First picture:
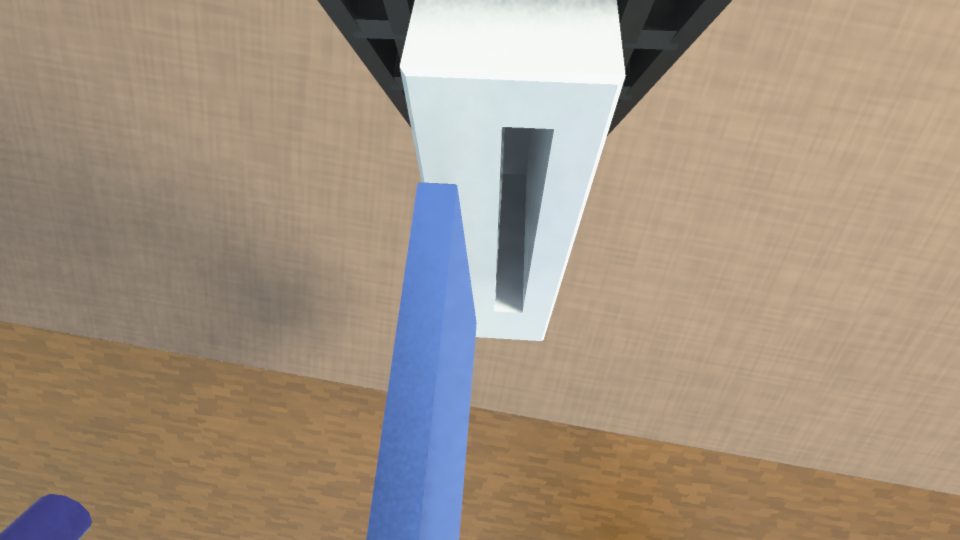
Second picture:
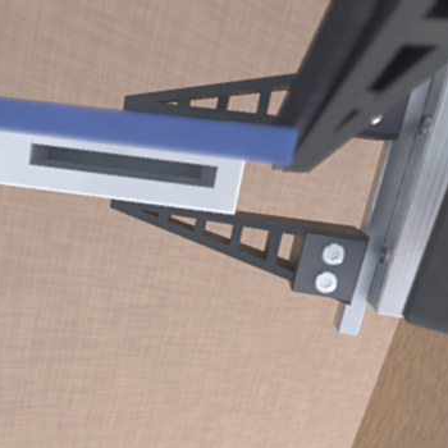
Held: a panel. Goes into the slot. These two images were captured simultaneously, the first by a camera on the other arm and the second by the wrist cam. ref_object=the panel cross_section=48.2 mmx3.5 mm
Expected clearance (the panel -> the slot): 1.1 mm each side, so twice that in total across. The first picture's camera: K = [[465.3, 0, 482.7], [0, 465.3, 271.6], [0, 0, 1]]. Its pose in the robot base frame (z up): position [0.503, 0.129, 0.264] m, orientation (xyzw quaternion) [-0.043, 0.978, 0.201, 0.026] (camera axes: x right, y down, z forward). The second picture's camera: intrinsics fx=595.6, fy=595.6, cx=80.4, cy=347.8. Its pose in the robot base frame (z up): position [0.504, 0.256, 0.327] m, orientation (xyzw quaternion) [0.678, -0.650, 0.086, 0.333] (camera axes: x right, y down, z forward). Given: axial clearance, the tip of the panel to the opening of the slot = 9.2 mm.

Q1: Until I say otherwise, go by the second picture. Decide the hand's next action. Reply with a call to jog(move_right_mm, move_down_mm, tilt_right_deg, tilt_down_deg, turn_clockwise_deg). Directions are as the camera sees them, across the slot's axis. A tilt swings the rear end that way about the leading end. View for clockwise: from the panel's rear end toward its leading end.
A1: jog(-7.6, 7.0, 8, 1, 0)
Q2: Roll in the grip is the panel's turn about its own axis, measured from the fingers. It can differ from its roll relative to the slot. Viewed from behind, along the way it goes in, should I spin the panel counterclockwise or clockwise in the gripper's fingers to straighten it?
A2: counterclockwise
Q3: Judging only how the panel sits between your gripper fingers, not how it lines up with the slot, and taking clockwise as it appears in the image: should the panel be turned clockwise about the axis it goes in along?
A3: No
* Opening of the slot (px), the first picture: (515, 247)
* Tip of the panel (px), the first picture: (457, 276)
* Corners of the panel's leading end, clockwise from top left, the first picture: (417, 180), (457, 183), (476, 322), (457, 321)
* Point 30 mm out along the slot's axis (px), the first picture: (507, 449)
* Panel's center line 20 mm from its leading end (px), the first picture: (442, 431)
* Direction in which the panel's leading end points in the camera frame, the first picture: [0.08, -0.93, 0.35]
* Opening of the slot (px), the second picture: (122, 165)
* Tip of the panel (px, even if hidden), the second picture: (152, 138)
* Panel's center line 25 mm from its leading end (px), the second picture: (140, 135)
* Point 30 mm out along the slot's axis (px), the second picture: (119, 172)
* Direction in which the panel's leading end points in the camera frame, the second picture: [0.22, -0.31, 0.93]
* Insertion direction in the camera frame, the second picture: [0.09, -0.34, 0.94]
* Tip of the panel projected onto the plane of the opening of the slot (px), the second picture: (151, 137)
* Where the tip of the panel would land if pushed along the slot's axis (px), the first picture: (463, 220)
